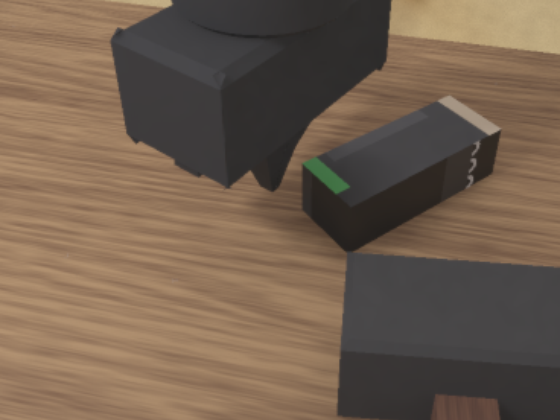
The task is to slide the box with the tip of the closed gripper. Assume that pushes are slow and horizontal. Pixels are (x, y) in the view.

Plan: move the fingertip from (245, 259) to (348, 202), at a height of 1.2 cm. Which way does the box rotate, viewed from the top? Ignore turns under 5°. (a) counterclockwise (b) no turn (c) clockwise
b
